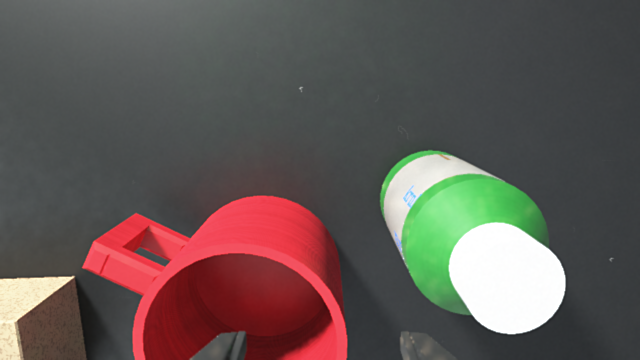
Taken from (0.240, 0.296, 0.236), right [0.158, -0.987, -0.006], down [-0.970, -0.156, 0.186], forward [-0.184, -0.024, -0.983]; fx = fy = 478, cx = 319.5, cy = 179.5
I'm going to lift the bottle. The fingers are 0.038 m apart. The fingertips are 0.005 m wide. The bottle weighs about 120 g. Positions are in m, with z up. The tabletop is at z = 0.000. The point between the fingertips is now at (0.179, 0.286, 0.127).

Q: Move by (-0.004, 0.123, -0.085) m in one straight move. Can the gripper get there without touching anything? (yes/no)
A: yes
